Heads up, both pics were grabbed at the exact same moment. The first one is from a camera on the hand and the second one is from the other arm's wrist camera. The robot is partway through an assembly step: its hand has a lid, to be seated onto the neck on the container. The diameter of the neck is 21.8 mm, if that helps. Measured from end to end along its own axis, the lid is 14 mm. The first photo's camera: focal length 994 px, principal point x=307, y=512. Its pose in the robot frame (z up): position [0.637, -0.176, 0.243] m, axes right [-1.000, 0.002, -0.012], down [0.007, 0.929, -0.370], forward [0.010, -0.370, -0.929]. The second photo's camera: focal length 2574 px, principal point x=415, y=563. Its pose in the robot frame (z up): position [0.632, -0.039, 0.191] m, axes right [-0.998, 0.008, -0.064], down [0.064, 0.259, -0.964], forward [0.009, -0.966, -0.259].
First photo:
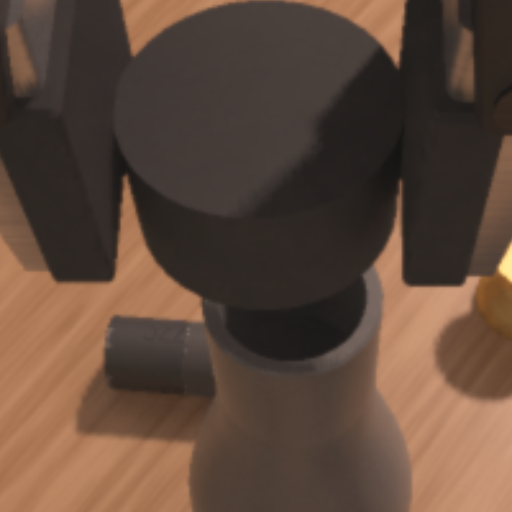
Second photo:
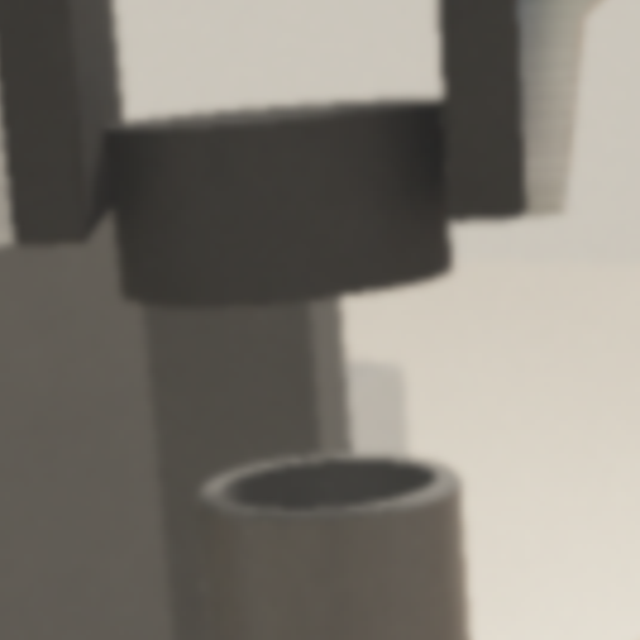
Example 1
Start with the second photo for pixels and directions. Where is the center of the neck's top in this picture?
x=328, y=483

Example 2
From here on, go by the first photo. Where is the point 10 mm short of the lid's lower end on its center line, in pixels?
x=261, y=131

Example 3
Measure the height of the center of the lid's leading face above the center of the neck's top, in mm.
16.6

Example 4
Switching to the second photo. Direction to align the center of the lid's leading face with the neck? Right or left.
Right

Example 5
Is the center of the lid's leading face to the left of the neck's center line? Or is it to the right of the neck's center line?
Left

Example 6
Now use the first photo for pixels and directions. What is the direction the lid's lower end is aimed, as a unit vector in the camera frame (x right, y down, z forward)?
[0.03, 0.41, 0.91]

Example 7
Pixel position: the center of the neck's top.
x=292, y=296

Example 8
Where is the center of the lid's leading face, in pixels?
x=268, y=204

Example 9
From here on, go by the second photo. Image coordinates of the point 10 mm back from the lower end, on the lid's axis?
x=277, y=158

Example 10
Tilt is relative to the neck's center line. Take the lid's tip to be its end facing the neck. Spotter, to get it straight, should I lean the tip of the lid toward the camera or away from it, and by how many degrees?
Away from the camera, 2°

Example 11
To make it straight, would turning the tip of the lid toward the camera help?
No

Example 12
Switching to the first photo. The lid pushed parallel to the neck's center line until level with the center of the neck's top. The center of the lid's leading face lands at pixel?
x=274, y=296

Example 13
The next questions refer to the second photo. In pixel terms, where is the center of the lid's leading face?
x=288, y=283

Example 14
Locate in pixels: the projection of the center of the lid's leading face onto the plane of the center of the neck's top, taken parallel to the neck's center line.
x=303, y=484

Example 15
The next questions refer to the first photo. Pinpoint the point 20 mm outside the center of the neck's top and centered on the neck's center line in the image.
x=287, y=182
